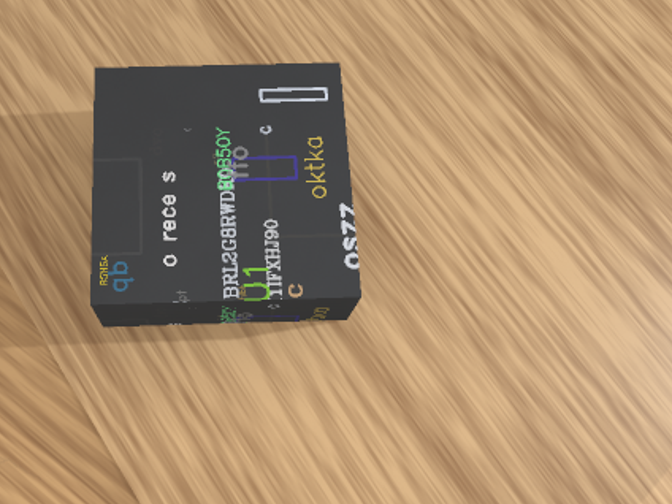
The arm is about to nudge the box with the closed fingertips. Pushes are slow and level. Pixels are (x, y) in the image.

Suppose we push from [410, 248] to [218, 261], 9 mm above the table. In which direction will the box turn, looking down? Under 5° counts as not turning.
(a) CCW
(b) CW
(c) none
b
